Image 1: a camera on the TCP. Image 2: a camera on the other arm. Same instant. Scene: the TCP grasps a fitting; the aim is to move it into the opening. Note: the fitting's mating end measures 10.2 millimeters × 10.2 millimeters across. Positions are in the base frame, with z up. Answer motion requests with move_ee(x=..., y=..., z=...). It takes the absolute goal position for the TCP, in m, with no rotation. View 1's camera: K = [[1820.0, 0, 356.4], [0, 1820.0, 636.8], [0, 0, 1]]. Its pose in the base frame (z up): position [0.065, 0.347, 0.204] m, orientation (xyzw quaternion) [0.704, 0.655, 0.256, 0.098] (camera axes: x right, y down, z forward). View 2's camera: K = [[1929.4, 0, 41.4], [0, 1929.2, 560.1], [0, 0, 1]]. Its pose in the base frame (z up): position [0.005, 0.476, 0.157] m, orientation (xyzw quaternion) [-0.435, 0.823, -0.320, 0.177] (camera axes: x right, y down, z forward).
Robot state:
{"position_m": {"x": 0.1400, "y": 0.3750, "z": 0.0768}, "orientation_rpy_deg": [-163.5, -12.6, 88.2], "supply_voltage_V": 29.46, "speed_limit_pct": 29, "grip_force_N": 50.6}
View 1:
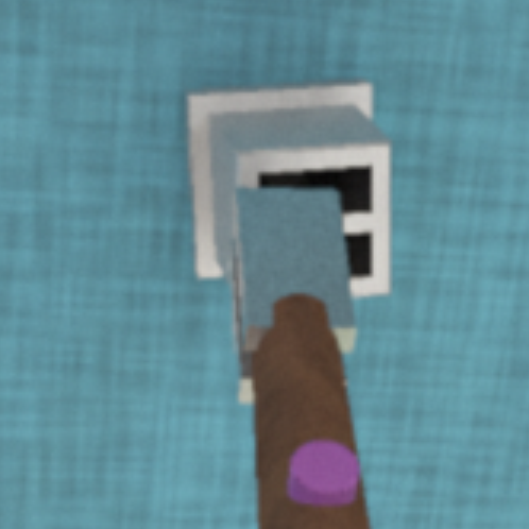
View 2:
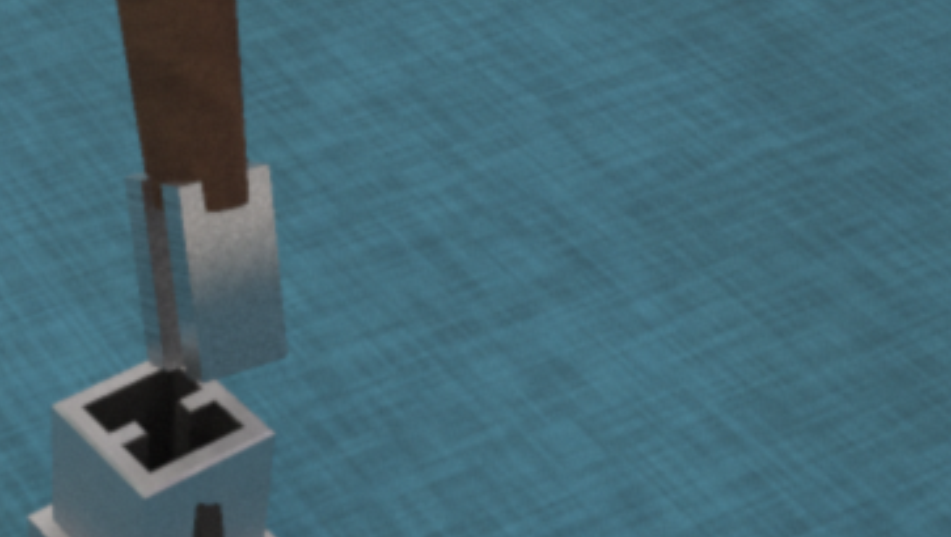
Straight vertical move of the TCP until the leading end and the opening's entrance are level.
move_ee(x=0.1400, y=0.3750, z=0.0702)
